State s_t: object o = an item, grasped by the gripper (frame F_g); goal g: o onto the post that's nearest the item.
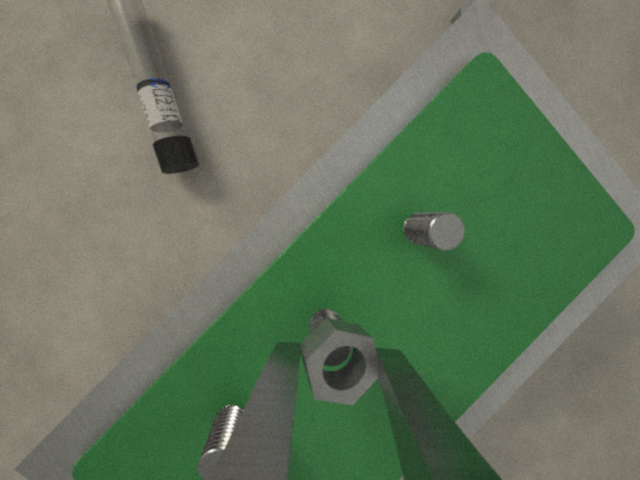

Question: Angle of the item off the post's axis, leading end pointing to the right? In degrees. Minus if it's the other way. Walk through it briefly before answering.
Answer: Leading end at (333, 351)
10 mm back along its center line: (346, 371)
If it were straight, that would be at (339, 372)
The difference has a component of 6.7 px to the right
At about 4.6 px/mm, that's 6.7 / 4.6 = 1.5 mm
Its rear end leans asin(1.5 / 10) = 9° that way, so its leading end points to the left
Answer: -9
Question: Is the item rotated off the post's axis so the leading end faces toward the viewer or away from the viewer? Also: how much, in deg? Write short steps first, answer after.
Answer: Leading end at (333, 351)
10 mm back along its center line: (346, 371)
If it were straight, that would be at (339, 372)
The difference has a component of 1.9 px away from the viewer
At about 4.35 px/mm, that's 1.9 / 4.35 = 0.4 mm
Its rear end leans asin(0.4 / 10) = 2° that way, so its leading end points toward the viewer
Answer: 2 deg toward
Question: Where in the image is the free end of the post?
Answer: (332, 348)
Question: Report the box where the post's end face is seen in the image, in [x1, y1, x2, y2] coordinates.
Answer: [314, 330, 351, 366]
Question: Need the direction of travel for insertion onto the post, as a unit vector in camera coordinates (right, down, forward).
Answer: [-0.09, -0.08, 0.99]
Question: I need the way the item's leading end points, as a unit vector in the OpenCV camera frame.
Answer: [-0.24, -0.08, 0.97]
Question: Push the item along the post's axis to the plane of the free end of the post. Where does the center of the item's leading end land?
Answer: (332, 348)
